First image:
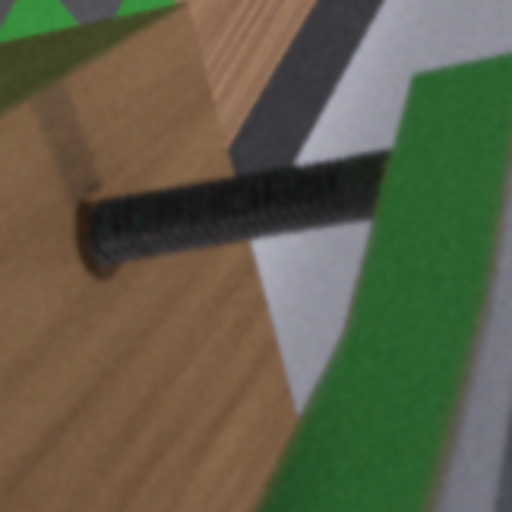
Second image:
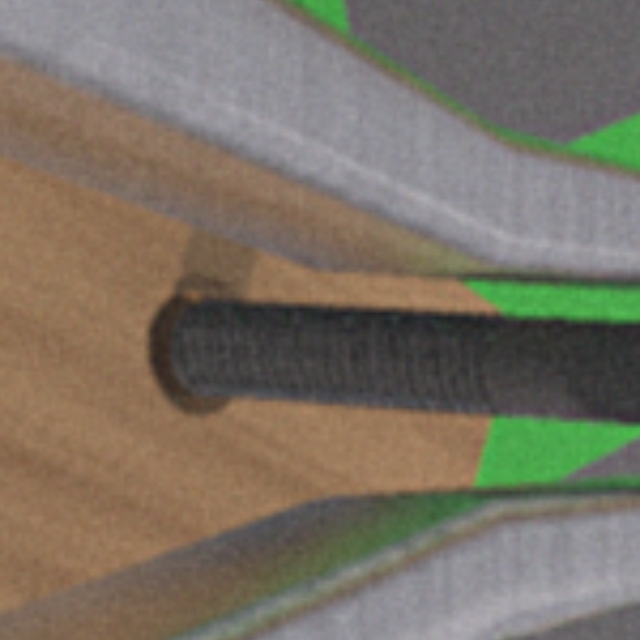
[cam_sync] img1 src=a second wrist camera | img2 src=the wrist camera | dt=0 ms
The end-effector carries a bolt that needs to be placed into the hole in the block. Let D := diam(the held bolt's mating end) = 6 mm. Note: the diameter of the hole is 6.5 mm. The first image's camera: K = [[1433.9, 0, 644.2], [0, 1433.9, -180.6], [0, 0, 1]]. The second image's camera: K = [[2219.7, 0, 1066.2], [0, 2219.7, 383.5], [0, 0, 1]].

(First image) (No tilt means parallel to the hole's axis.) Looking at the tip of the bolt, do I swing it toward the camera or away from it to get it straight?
Away
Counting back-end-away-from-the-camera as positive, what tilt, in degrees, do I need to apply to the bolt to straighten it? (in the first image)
-2 degrees
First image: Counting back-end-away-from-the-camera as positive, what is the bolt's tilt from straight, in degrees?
2 degrees
